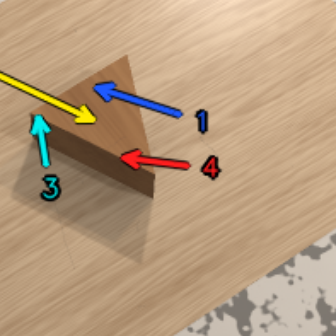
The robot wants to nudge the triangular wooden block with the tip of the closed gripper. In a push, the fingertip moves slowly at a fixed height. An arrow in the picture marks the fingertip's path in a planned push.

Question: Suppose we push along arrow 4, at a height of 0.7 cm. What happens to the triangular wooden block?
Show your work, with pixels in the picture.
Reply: The push goes from [186, 165] to [124, 157].
In the picture, it goes mostly left.
The center of mass is at [103, 126]. Projected to the push's height, it's at [104, 132].
The push's line passes below the center of mass.
Pushing left, below the center of mass, turns it clockwise.
Answer: It slides, and turns clockwise by about 30° (seen from above).
